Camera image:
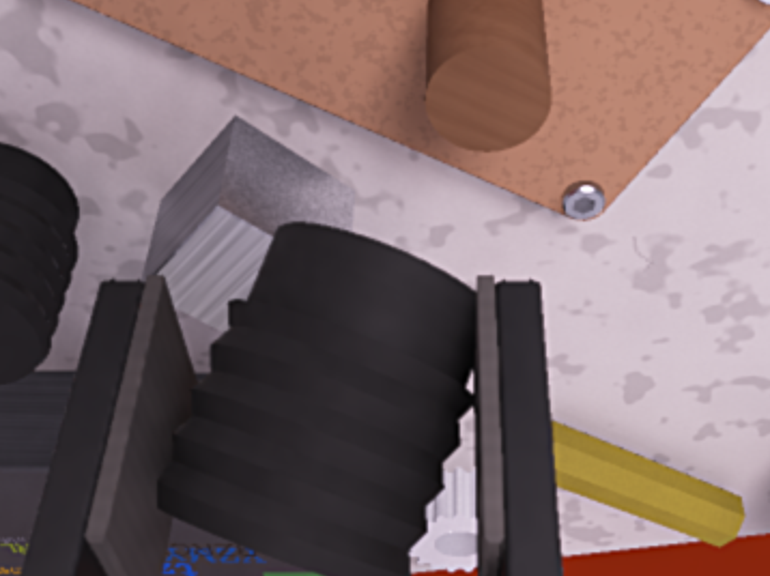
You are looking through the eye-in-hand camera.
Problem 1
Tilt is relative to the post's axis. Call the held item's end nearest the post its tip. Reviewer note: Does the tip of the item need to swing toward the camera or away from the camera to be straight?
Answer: The tip needs to swing 29° away from the camera.
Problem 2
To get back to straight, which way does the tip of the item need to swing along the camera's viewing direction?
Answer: Away from the camera
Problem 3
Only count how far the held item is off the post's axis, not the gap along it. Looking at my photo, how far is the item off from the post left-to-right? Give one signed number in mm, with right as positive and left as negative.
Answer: -12 mm
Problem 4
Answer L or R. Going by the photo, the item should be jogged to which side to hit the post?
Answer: R
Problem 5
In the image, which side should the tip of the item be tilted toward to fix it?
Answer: Left
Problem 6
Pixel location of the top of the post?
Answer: [488, 101]
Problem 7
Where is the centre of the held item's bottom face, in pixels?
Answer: [385, 274]
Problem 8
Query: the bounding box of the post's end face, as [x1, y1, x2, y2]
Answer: [425, 46, 551, 151]
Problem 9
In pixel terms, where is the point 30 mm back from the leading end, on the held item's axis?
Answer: [280, 538]
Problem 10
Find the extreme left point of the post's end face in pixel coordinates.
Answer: [425, 101]
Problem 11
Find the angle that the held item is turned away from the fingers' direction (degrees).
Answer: 35°
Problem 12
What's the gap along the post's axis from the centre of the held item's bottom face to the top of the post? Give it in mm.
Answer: 30 mm
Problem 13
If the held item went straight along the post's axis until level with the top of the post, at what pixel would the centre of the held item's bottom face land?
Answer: [394, 98]
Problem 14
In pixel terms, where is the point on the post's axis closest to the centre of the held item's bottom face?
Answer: [495, 277]
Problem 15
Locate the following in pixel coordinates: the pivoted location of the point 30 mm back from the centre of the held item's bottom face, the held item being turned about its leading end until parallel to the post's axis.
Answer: [374, 517]
